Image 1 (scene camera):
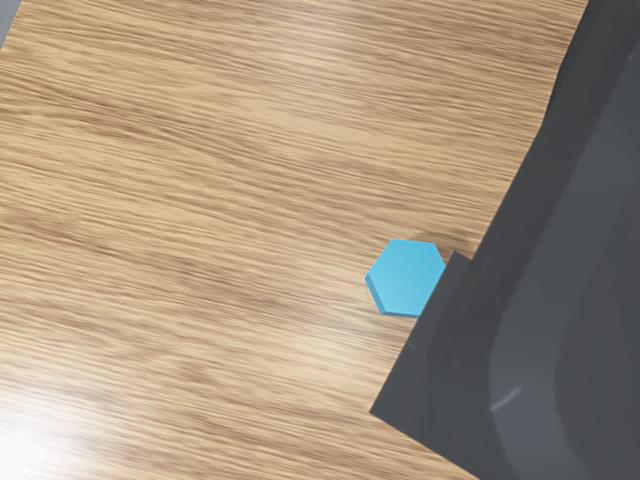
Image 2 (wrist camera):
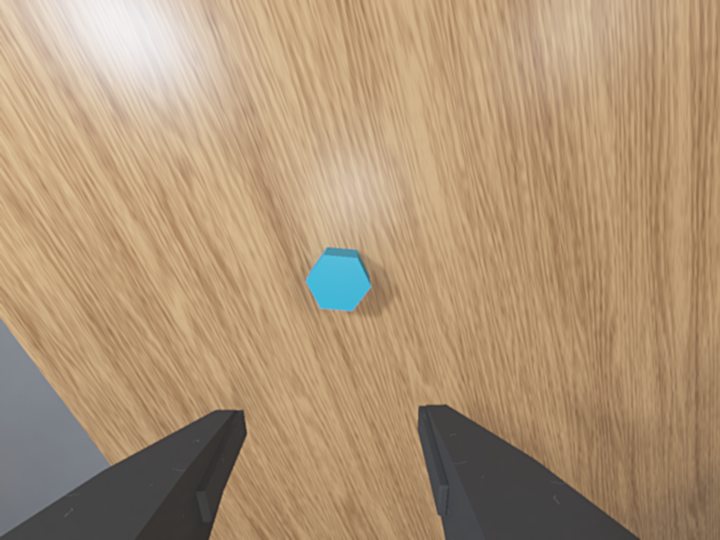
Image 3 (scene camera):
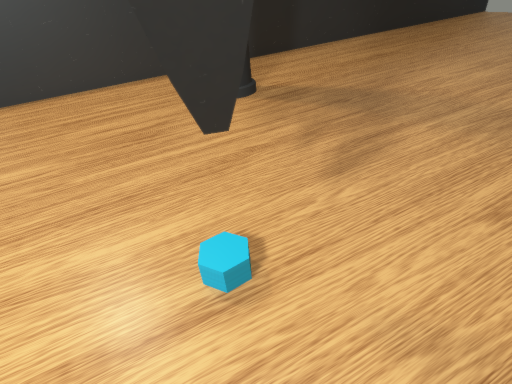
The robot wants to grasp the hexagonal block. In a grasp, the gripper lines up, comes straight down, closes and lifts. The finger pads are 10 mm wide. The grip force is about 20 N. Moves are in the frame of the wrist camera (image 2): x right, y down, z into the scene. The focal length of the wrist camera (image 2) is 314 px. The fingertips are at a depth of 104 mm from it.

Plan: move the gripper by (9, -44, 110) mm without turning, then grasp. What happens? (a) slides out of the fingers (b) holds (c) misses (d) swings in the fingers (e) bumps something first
e

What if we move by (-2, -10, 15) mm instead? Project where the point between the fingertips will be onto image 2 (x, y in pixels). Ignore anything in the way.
(329, 373)
